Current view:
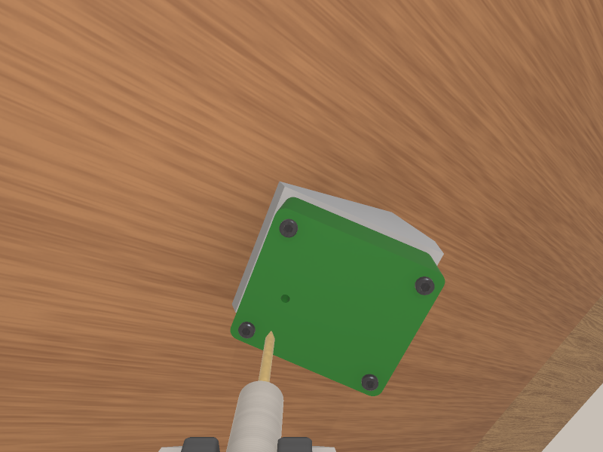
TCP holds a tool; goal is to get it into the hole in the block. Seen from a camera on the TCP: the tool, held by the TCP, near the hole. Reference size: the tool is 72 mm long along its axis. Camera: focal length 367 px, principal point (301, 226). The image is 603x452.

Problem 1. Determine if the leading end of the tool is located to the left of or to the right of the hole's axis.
Left
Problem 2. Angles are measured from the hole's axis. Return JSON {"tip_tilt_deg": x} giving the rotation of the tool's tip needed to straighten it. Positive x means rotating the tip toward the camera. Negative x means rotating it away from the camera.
{"tip_tilt_deg": 2.7}
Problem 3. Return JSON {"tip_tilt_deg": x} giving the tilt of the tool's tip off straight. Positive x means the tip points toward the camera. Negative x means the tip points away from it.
{"tip_tilt_deg": -2.7}
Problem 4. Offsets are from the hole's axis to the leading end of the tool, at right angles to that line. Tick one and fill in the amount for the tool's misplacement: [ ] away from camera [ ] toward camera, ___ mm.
Toward camera, 1.7 mm
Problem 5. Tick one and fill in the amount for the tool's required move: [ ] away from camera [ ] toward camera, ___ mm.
Away from camera, 1.7 mm
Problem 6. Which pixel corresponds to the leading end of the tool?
(271, 331)
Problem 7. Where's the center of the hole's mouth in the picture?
(285, 298)
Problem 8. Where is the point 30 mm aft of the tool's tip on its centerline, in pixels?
(258, 417)
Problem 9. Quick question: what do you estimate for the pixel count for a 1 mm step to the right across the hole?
3.0
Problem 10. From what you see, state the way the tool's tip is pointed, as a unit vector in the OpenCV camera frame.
[0.00, -0.26, 0.96]
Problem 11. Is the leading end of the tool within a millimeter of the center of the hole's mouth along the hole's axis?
No
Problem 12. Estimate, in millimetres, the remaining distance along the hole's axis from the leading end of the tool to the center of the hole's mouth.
22.8 mm
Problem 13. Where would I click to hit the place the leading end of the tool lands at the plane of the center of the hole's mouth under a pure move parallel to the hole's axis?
(285, 293)
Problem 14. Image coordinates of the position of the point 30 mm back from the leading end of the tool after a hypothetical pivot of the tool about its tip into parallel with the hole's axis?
(239, 417)
